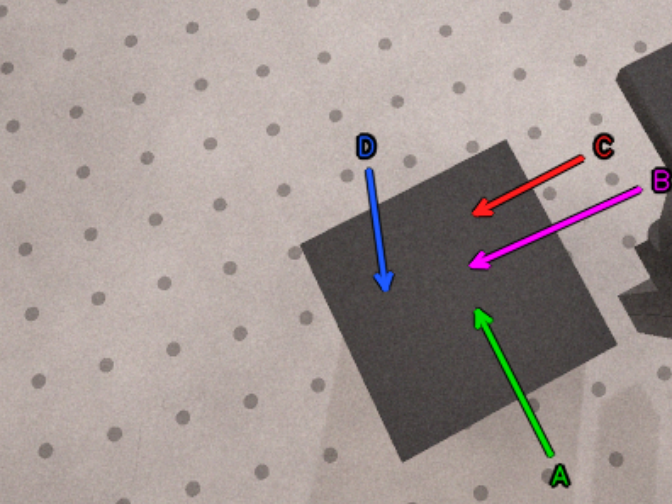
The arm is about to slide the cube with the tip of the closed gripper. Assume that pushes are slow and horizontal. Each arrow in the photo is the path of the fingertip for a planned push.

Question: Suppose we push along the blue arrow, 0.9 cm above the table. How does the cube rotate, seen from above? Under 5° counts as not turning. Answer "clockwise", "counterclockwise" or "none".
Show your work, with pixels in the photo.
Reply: The push goes from (368, 170) to (385, 288).
In the photo, it goes mostly down.
The center of mass is at (465, 296). Projected to the push's height, it's at (469, 297).
The push's line passes left of the center of mass.
Pushing down, left of the center of mass, turns it counterclockwise.
Answer: counterclockwise
